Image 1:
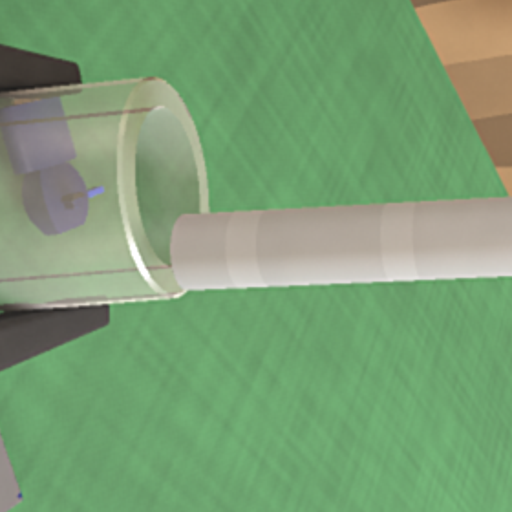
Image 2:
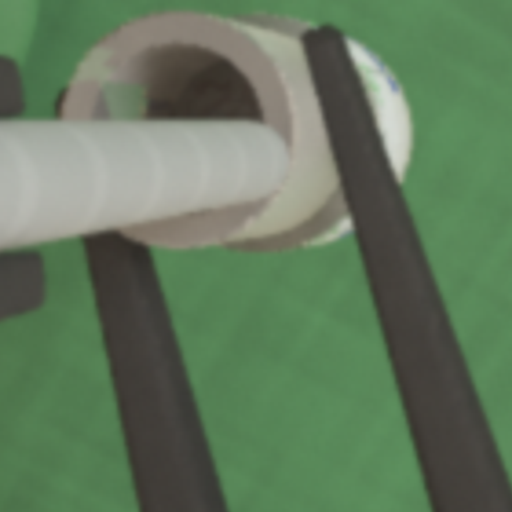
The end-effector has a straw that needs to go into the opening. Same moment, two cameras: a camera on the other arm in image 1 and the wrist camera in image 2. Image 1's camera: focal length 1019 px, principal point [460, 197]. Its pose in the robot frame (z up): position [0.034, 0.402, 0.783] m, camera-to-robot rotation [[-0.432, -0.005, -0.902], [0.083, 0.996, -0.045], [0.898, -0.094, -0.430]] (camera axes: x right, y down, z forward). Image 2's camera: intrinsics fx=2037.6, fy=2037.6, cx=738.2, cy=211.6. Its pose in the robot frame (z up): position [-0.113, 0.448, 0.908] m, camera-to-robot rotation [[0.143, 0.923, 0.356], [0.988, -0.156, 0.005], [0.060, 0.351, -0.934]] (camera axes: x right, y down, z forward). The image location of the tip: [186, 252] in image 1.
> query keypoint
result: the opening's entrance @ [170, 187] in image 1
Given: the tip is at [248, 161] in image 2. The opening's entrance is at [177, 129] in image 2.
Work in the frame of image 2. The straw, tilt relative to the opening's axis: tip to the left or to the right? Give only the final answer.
Left

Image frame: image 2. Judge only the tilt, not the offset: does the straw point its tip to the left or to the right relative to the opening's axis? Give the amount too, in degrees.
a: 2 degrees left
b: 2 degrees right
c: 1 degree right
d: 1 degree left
a

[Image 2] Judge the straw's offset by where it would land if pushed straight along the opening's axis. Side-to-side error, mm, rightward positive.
8.0 mm

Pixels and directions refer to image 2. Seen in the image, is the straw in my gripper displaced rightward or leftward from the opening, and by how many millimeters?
Rightward, 8.0 mm

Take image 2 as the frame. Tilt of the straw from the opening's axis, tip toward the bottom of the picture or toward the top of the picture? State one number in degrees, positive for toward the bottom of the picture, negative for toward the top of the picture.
-1

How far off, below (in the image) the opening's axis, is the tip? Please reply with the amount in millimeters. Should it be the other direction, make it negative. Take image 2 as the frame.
3.2
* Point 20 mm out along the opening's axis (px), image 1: [345, 170]
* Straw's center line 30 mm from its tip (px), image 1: [465, 238]
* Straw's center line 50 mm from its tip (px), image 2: [124, 172]
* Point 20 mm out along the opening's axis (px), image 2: [121, 126]
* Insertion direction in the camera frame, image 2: [-0.01, -0.03, 1.00]
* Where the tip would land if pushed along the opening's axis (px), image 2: [255, 161]
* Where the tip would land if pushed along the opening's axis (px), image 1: [158, 254]

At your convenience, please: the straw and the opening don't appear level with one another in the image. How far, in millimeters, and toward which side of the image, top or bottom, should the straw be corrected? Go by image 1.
Toward the top, 7.2 mm

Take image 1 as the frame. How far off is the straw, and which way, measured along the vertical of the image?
7.2 mm toward the bottom

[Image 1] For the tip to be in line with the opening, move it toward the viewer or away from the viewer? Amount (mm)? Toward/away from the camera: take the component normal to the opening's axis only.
Away, 4.8 mm

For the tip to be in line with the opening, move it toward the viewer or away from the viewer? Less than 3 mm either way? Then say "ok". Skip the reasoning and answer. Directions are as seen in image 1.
Away
